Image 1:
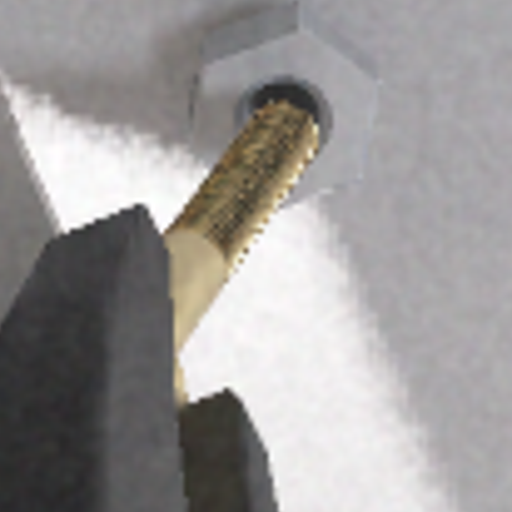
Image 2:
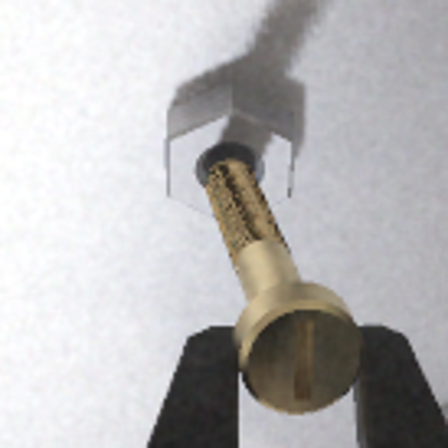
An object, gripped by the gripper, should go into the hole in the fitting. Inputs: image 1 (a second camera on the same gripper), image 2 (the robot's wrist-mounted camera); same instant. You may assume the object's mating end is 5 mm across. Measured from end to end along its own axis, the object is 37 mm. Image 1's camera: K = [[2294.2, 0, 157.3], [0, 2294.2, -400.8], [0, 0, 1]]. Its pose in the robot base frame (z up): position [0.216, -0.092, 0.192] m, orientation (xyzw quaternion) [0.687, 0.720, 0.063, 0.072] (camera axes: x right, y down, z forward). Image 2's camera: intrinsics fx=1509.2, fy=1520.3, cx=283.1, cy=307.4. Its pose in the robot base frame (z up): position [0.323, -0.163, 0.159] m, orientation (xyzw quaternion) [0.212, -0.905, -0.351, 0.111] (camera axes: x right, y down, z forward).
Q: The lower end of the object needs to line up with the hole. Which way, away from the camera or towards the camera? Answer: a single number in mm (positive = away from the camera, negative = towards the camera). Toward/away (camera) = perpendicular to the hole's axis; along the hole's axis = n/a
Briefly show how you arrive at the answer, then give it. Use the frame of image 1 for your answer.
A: Image 1: leading end at (285, 133), hole at (283, 121)
Image 2: leading end at (230, 182), hole at (230, 169)
Let g be the gap along the axis, d the offset away from image 1's camera, and s the offset to the right in image 1
s ≈ 0.1 mm
In image 1 it looks 0.8 mm out along the axis: 0.4 g + 0.91 d = 0.8
In image 2 it looks 1.2 mm out along the axis: 0.62 g - 0.27 d + 0.74 s = 1.2
Solving: g = 1.8 mm, d = 0.1 mm
Final answer: -0.1

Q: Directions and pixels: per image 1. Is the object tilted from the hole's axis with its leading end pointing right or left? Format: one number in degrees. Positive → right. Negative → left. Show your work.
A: Leading end at (285, 133)
20 mm back along its center line: (187, 268)
If it were straight, that would be at (297, 274)
The difference has a component of 109.0 px left
At about 16.77 px/mm, that's 109.0 / 16.77 = 6.5 mm
Its rear end leans asin(6.5 / 20) = 19° that way, so its leading end points right
Final answer: 19
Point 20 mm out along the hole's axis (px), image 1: (294, 258)
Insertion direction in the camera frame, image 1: [0.02, -0.19, 0.98]
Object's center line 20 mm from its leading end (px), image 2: (264, 266)
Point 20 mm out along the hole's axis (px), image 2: (236, 313)
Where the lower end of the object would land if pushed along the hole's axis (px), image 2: (229, 170)
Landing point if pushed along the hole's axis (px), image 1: (284, 122)
